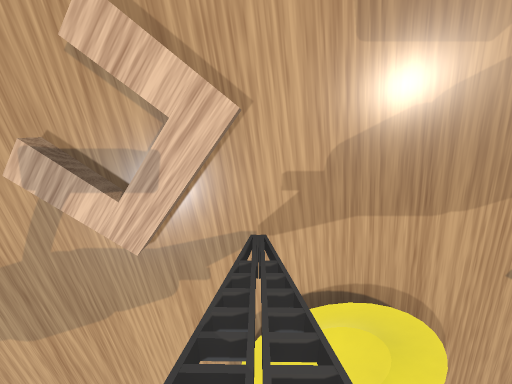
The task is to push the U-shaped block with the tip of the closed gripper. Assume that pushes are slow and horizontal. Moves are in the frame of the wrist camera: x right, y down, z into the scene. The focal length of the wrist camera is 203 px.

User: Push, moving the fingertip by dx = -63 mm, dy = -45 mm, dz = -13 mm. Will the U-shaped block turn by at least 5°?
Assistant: No.

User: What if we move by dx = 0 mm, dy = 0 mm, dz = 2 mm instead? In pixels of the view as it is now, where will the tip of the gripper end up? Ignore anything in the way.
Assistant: [258, 239]

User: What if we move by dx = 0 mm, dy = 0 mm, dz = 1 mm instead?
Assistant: [258, 239]

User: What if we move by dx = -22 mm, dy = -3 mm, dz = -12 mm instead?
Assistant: [222, 239]
